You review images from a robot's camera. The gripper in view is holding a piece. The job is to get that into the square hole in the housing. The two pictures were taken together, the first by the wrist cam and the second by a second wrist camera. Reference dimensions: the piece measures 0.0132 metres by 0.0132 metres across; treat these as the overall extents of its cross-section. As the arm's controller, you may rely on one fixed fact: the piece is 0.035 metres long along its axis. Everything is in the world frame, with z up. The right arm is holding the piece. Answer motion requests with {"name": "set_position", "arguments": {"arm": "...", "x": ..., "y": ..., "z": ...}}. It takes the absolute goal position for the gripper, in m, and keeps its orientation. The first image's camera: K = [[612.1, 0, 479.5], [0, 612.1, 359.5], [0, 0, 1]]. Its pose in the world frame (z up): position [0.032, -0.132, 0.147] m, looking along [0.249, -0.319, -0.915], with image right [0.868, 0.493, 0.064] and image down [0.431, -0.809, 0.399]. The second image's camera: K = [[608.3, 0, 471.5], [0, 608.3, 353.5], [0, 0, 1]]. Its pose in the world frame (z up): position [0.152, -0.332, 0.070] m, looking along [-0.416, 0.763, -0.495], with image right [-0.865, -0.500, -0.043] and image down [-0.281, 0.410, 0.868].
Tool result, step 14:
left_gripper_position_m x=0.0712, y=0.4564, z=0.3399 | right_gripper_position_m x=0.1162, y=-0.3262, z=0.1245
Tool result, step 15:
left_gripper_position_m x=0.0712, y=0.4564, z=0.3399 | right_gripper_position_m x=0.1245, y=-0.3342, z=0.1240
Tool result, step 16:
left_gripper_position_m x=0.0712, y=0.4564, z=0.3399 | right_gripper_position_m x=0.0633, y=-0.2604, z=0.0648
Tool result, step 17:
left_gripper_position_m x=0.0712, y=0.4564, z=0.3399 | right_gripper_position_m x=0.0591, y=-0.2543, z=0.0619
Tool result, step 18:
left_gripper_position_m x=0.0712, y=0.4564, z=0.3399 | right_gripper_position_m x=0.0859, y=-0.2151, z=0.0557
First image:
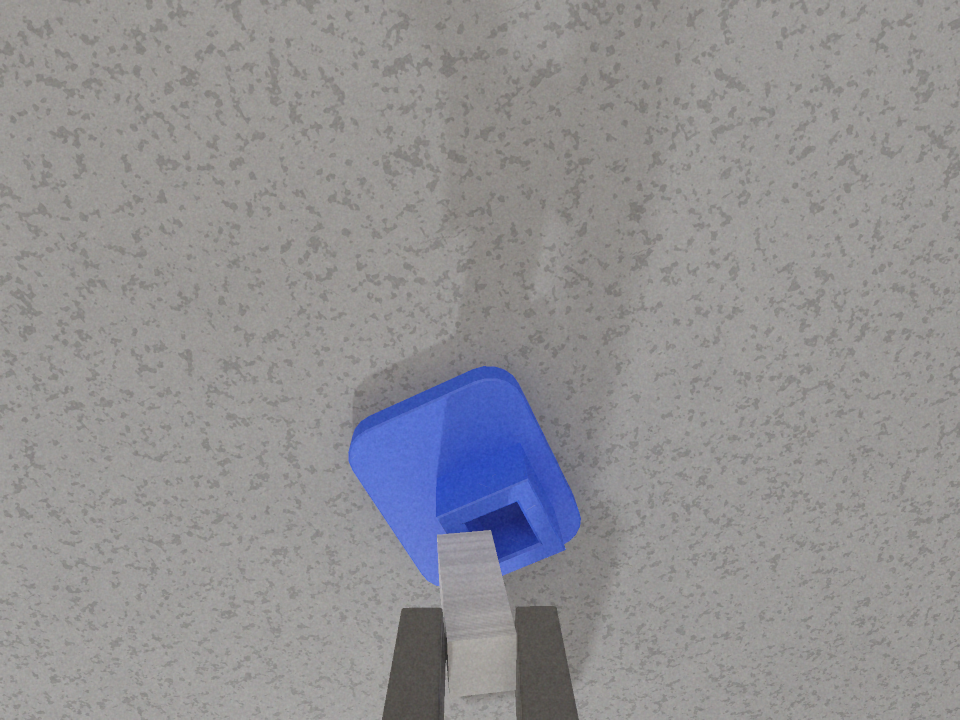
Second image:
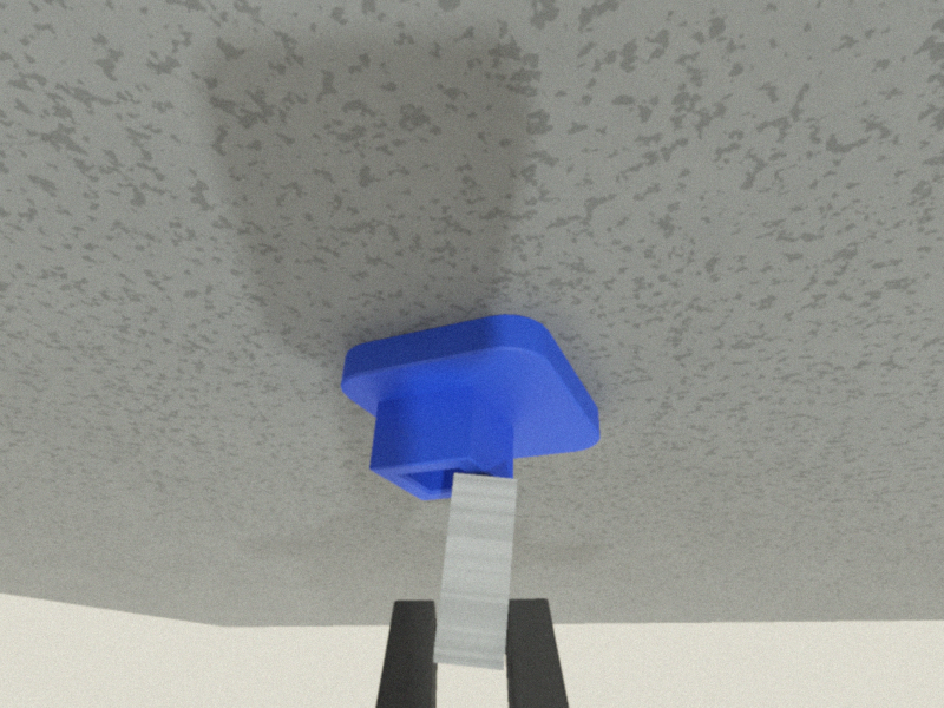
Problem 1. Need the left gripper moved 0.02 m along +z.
{"name": "set_position", "arguments": {"arm": "left", "x": 0.0712, "y": 0.4564, "z": 0.3599}}

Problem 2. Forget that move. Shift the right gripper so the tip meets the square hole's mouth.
{"name": "set_position", "arguments": {"arm": "right", "x": 0.0917, "y": -0.2063, "z": 0.0544}}
